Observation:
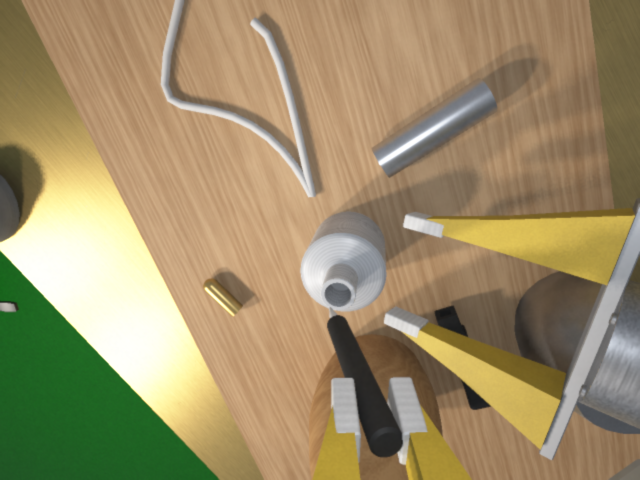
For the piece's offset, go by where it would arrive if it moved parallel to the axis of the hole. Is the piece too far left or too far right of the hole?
left
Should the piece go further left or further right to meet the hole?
right
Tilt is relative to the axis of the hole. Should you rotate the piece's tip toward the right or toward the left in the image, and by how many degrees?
Toward the right, 15°
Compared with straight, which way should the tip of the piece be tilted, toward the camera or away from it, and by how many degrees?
Toward the camera, 10°
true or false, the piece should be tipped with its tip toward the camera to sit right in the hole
true
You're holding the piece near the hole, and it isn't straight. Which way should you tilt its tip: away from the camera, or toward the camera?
toward
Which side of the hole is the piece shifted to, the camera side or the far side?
The far side, 8.0 mm.
